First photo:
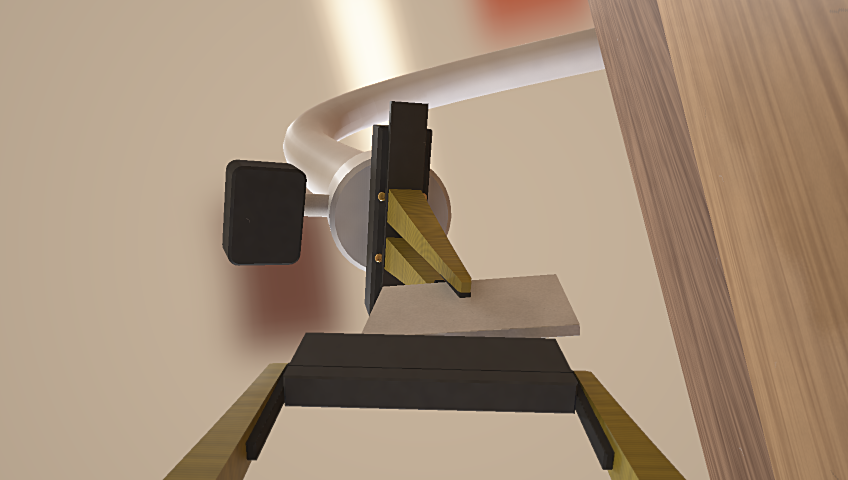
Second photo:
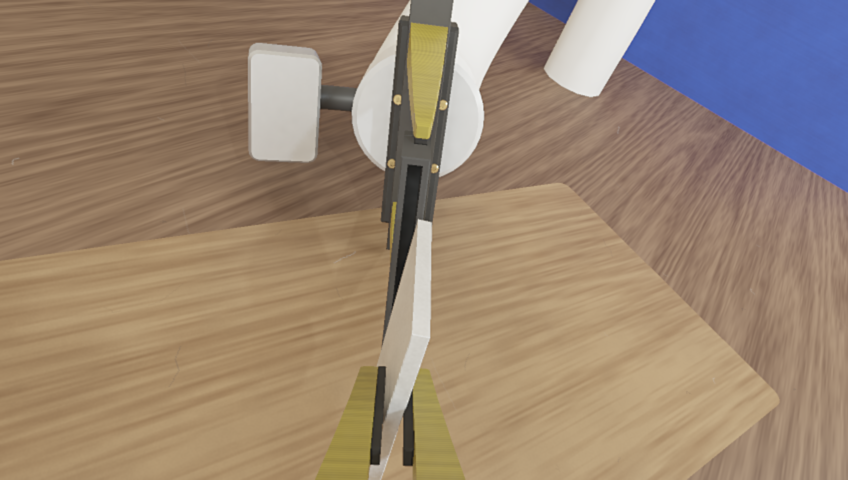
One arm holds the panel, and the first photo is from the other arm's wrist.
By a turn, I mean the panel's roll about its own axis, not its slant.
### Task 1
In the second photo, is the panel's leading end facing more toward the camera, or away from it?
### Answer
Away
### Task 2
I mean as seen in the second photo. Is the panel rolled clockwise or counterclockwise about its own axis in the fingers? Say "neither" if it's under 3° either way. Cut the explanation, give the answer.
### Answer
Clockwise
